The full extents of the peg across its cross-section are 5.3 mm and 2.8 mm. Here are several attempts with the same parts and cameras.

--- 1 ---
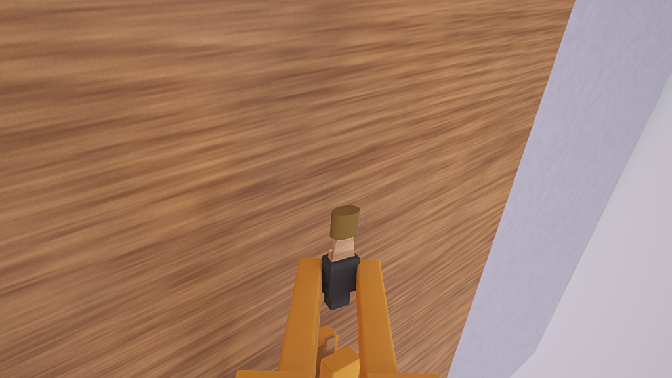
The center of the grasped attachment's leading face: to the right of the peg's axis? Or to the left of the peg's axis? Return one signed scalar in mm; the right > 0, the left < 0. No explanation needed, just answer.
1.2
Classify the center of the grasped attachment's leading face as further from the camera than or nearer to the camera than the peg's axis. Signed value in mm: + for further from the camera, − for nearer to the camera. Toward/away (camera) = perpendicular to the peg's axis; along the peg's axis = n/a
-2.1
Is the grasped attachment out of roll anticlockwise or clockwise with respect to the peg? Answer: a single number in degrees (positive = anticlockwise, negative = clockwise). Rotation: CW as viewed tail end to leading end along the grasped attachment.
-8.2
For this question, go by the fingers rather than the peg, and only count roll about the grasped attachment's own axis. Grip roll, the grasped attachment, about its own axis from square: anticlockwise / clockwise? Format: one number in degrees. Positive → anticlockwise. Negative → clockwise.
30.5
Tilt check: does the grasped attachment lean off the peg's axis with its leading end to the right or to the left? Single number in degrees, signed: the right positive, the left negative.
0.5
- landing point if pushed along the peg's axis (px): (332, 340)
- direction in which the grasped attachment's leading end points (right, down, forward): [-0.08, 0.89, 0.45]

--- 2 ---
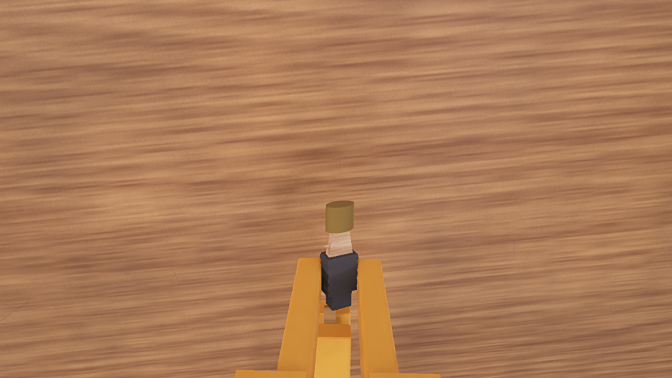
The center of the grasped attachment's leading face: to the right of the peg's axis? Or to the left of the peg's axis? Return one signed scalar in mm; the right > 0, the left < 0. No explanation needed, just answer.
3.8
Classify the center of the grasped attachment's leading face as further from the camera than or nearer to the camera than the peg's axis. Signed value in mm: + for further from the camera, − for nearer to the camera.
-2.0
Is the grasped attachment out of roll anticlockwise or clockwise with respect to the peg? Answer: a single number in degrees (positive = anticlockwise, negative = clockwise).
26.8
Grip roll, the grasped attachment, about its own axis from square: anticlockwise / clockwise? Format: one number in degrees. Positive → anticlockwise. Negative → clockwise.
26.8
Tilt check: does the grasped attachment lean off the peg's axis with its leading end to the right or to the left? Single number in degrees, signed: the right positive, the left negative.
0.0
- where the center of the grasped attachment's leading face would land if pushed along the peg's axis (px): (338, 308)
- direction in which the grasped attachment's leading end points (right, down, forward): [-0.01, 0.95, 0.32]
